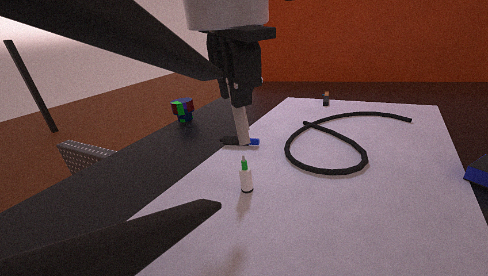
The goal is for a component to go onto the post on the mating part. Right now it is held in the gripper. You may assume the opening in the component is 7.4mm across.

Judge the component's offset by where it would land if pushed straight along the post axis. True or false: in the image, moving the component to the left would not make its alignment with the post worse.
True

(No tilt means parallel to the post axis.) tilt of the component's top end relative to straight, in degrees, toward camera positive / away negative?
-20°

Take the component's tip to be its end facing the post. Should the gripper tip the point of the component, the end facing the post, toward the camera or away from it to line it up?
Away from it

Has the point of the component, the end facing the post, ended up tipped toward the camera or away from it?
Toward the camera

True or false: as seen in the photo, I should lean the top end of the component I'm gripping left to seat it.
False

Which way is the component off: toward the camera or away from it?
Toward the camera, 9.5 mm.

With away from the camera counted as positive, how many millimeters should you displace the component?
9.5 mm

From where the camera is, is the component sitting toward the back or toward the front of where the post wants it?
front
